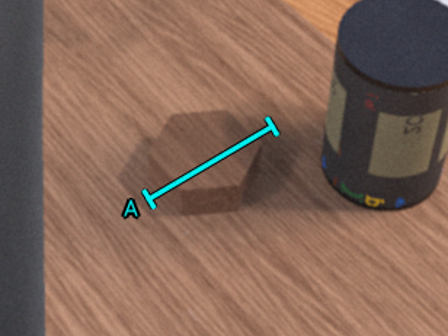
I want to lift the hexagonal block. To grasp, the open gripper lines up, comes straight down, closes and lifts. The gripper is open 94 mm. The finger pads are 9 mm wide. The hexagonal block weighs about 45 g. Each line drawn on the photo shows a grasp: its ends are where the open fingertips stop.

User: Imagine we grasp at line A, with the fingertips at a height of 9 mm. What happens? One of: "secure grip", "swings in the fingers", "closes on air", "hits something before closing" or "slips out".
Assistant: secure grip
